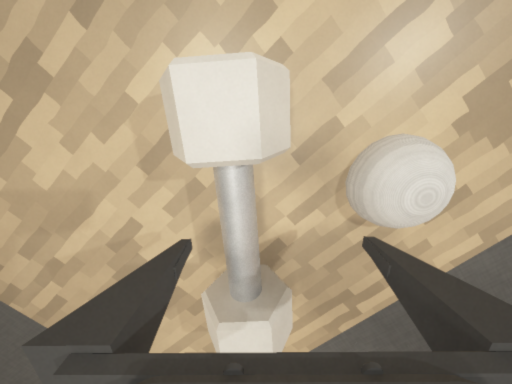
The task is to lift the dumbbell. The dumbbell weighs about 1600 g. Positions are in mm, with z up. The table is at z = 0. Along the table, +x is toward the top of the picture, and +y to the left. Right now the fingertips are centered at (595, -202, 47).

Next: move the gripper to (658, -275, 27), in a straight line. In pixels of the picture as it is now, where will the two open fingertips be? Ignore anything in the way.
(317, 130) and (492, 127)

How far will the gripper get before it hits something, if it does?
About 30 mm
